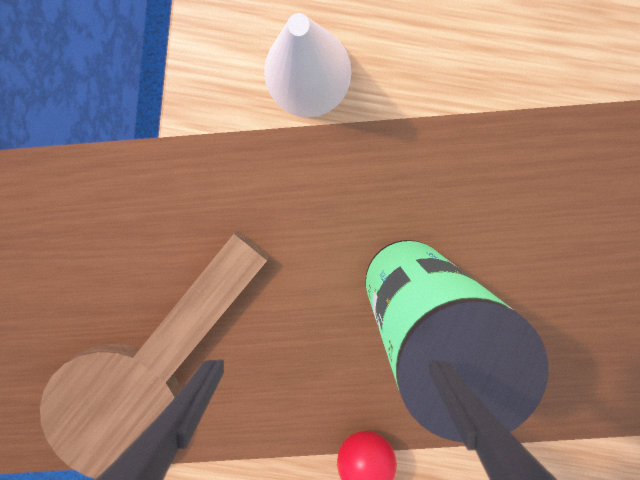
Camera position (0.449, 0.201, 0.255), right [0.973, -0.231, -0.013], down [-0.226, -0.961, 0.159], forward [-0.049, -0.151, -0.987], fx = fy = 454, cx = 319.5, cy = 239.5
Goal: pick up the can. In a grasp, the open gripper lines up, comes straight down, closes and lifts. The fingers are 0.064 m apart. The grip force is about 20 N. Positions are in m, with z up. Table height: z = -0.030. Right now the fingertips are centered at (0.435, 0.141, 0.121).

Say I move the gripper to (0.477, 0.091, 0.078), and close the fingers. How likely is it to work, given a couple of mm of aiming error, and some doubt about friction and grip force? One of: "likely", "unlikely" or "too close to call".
unlikely
